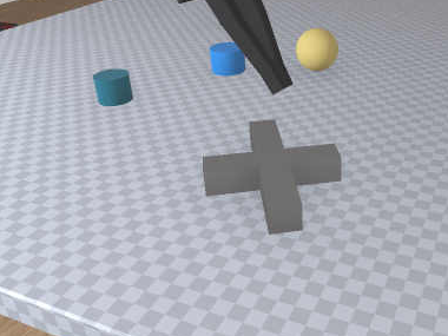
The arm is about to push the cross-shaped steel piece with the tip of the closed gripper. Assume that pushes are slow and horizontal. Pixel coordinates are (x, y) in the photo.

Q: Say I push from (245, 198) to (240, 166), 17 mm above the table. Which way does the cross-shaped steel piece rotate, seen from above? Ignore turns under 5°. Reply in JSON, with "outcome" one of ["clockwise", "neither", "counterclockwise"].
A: {"outcome": "clockwise"}
